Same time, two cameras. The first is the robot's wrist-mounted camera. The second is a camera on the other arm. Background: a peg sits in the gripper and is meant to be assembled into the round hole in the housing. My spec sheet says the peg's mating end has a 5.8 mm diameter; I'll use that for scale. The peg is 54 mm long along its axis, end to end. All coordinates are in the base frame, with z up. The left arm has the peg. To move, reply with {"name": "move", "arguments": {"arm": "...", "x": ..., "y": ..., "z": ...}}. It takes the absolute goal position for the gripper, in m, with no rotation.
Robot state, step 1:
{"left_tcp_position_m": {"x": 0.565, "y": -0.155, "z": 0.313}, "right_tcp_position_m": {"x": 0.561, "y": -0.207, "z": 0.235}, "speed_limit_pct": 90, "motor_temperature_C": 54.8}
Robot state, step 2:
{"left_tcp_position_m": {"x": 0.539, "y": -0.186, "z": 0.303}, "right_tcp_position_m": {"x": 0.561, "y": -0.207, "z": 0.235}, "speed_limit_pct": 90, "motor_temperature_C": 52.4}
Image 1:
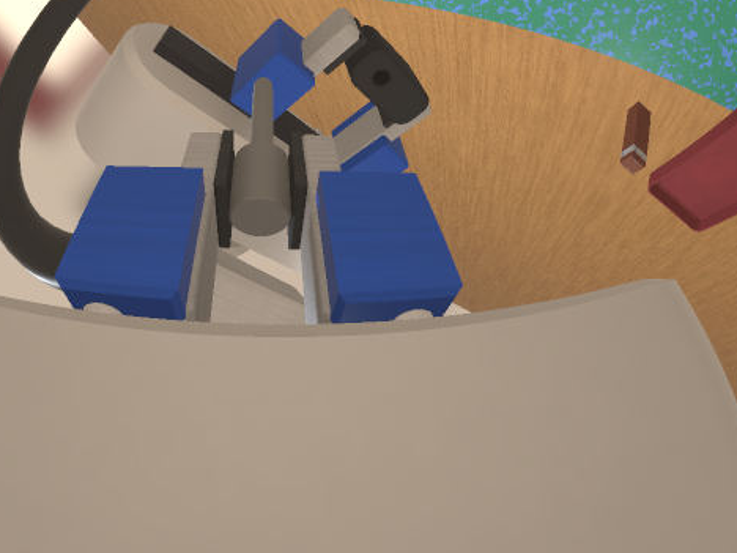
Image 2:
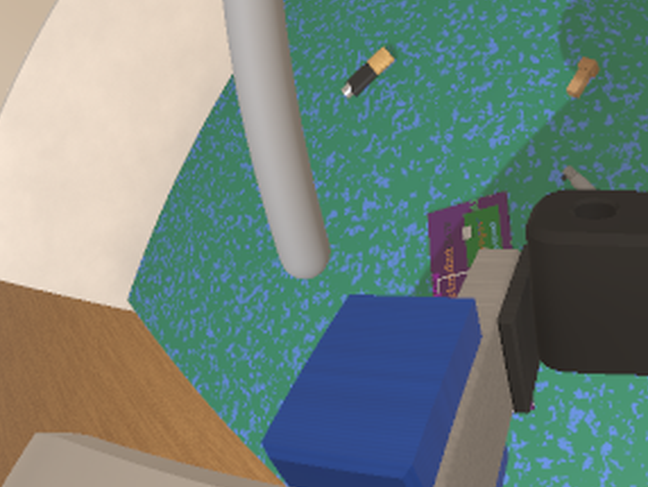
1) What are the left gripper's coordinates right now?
{"x": 0.539, "y": -0.186, "z": 0.303}
